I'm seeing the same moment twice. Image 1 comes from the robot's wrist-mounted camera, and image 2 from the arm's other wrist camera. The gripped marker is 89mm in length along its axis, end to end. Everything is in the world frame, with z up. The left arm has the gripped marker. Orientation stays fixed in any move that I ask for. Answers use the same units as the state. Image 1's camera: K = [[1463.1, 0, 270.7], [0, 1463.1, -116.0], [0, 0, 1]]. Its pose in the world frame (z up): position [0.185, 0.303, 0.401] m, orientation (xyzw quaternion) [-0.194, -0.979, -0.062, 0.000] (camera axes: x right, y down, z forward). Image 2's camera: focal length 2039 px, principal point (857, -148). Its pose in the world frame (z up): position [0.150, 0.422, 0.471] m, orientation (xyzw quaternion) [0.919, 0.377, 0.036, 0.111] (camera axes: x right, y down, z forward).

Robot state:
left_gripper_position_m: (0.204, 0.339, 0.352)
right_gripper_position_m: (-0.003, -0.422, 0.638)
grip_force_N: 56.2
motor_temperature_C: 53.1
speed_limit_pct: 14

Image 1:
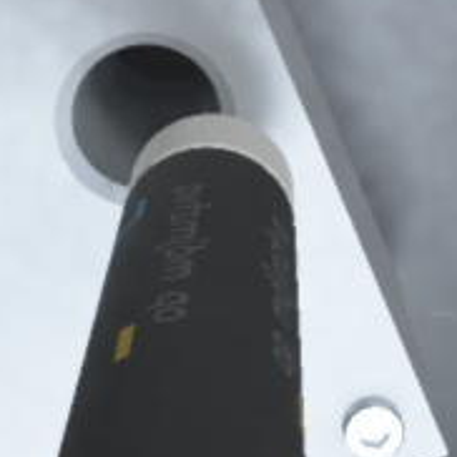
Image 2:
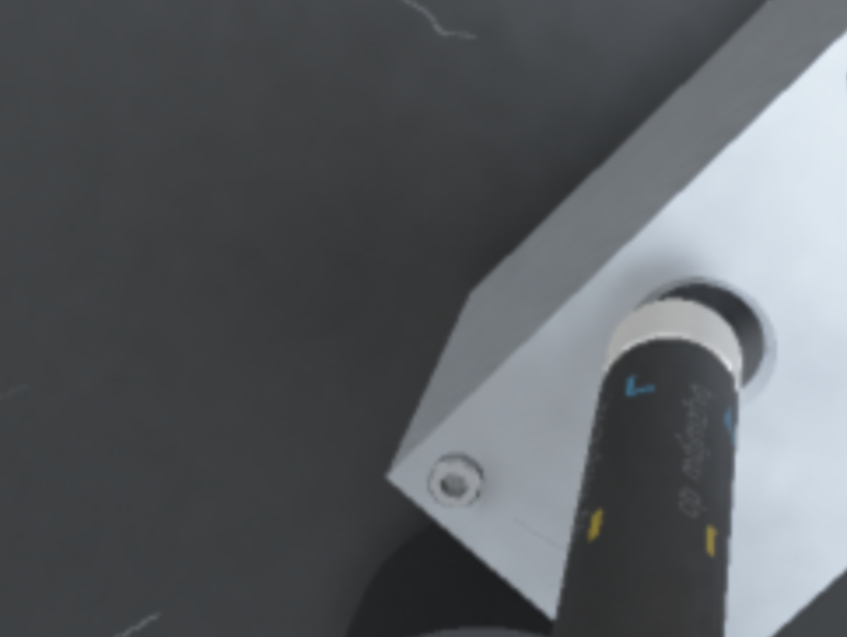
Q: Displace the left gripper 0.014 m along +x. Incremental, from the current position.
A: (0.014, 0.000, 0.000)
